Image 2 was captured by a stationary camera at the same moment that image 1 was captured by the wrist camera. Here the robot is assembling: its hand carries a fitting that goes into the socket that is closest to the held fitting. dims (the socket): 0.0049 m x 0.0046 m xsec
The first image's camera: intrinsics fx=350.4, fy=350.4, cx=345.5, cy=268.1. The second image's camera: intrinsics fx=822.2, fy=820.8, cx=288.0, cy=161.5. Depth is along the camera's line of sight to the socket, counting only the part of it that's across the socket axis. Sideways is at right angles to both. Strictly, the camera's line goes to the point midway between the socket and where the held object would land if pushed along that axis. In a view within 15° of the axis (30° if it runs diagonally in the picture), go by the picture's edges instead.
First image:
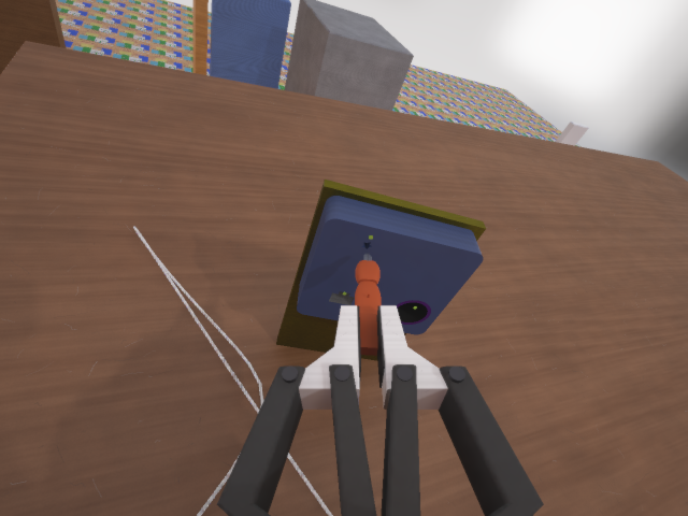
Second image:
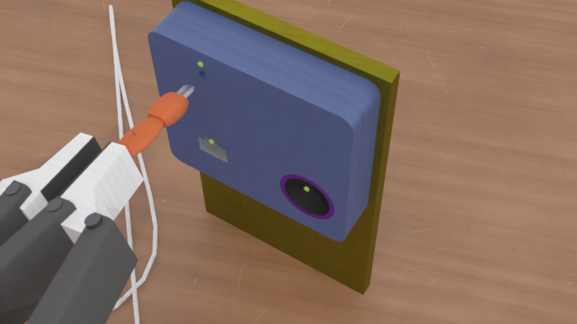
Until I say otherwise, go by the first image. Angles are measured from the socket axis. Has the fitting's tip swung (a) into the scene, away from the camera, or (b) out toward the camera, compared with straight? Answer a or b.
a
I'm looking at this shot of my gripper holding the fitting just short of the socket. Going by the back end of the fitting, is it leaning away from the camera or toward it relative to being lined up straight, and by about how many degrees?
Toward the camera, 1.9°
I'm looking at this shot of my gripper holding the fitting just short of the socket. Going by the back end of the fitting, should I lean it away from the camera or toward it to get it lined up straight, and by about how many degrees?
Away from the camera, 1.9°
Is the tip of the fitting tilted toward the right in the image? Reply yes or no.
yes
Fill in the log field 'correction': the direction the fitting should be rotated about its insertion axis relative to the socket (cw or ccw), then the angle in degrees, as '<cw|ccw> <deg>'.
cw 14.5
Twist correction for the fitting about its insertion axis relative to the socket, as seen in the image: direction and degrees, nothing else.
clockwise 14.5°
